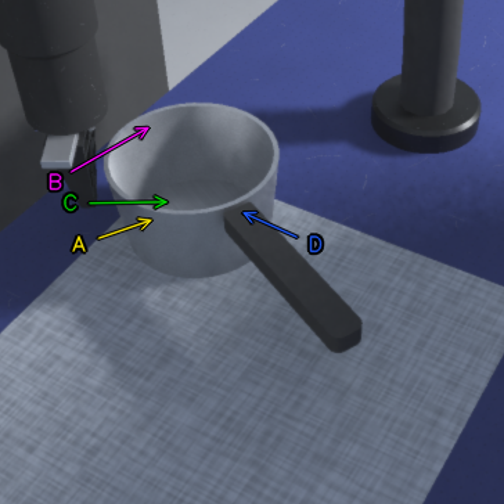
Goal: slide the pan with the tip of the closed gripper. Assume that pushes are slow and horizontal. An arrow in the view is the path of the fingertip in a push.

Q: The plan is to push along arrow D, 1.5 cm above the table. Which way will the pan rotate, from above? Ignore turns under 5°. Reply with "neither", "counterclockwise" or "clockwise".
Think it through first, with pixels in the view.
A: The push goes from (296, 237) to (244, 213).
In the view, it goes mostly left.
The center of mass is at (202, 205). Projected to the push's height, it's at (204, 219).
The push's line passes above the center of mass.
Pushing left, above the center of mass, turns it counterclockwise.
Answer: counterclockwise
